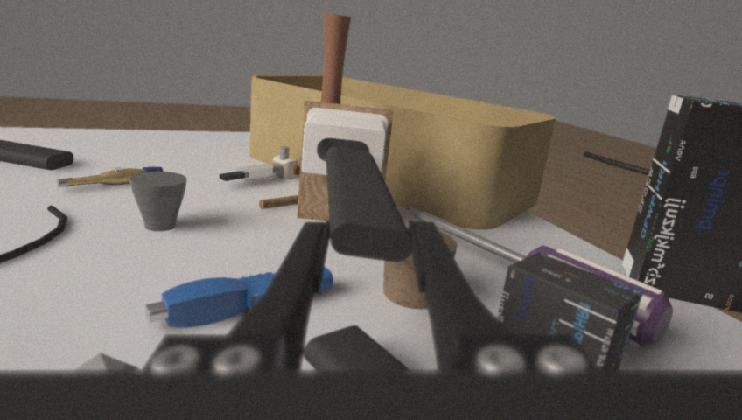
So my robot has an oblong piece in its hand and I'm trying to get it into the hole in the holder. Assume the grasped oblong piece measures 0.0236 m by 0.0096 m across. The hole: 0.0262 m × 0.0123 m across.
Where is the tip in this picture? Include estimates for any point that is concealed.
(350, 158)
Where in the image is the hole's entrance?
(343, 151)
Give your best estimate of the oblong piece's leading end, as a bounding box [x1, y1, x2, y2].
[325, 146, 374, 170]
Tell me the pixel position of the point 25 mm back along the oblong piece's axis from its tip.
(353, 171)
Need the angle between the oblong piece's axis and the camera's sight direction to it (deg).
13
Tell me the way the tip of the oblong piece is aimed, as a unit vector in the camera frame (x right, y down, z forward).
[-0.09, -0.31, 0.95]
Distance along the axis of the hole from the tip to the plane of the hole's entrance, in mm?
Can't tell exactly from nearly end-on: probably 0 to 21 mm. A side view would help.
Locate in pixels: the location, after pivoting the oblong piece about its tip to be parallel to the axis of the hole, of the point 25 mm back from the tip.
(348, 172)
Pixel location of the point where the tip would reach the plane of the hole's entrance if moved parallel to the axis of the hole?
(350, 156)
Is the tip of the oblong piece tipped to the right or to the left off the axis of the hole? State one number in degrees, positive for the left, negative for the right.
5
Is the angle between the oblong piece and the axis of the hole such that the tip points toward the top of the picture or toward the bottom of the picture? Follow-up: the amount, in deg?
1° down
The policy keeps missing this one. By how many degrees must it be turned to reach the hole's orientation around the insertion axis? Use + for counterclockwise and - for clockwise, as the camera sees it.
5°
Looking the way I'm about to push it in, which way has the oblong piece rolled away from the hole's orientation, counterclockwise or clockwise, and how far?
Clockwise, 5°.
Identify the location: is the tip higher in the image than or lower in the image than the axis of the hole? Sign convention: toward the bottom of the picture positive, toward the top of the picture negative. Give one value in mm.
2.3
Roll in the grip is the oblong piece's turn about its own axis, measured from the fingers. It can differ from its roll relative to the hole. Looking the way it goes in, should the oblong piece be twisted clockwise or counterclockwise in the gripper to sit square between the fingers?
It should be twisted counterclockwise in the gripper.
